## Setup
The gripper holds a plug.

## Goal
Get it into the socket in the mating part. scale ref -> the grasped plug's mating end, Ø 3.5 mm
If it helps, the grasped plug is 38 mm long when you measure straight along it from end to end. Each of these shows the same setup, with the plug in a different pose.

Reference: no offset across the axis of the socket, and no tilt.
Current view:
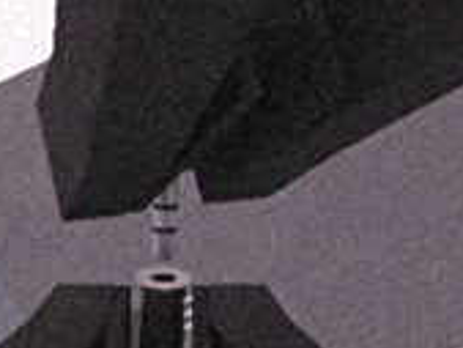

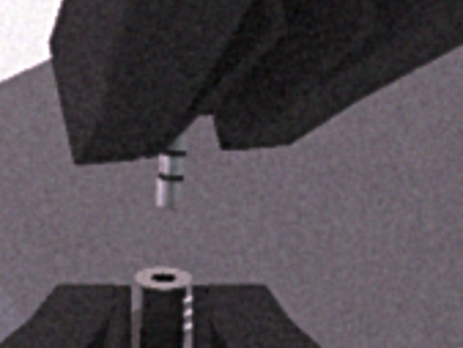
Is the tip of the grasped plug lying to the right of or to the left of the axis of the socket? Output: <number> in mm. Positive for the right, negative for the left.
0

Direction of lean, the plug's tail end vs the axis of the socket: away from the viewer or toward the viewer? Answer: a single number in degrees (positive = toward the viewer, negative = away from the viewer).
-2

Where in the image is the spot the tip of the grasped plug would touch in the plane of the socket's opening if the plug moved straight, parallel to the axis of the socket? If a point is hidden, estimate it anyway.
[165, 286]

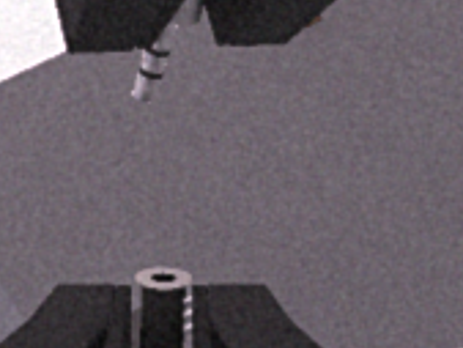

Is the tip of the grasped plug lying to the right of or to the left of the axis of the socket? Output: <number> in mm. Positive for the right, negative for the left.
-3

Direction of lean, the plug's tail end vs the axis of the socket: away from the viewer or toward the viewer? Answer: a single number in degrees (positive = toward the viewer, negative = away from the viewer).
15

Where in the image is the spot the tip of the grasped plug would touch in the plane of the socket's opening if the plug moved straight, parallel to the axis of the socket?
[141, 263]

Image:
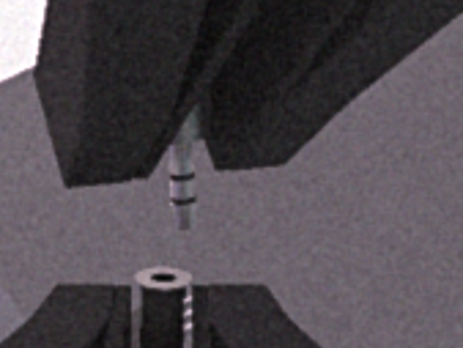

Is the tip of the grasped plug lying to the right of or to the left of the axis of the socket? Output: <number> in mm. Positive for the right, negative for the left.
3

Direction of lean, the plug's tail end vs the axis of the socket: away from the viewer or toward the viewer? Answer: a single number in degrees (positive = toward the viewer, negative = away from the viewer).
3

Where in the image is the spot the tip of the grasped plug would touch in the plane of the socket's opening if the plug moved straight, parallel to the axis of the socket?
[184, 281]

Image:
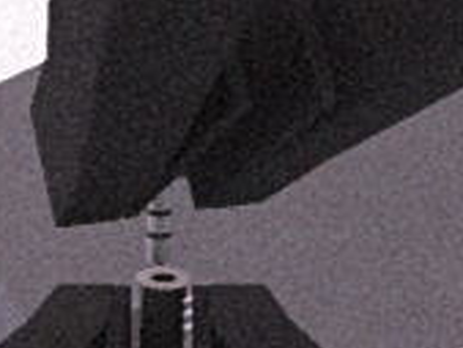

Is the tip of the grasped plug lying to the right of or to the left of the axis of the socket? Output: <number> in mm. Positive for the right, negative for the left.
-1

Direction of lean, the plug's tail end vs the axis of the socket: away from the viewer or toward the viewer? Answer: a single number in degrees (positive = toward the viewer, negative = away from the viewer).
0

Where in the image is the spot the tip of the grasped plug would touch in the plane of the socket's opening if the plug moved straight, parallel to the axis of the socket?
[158, 276]

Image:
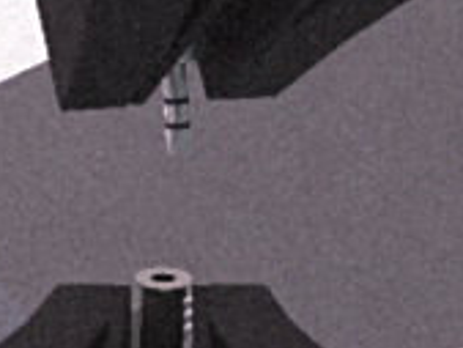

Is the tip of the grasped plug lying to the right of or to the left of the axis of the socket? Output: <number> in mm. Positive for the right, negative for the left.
2

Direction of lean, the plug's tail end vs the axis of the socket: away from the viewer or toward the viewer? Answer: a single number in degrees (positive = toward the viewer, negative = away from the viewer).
0

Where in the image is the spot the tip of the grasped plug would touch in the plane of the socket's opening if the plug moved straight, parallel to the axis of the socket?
[176, 276]

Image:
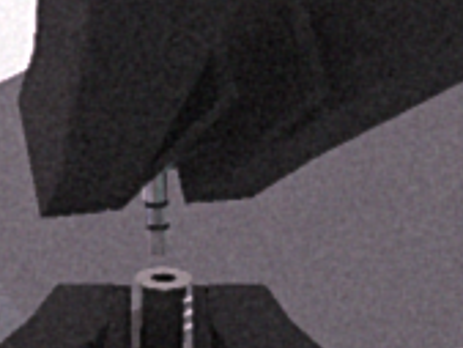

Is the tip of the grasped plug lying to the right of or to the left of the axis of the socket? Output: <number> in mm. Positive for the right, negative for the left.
-1

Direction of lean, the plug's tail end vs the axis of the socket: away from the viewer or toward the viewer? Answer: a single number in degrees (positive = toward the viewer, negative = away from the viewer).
2

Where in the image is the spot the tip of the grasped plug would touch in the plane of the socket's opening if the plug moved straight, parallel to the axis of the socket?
[159, 274]
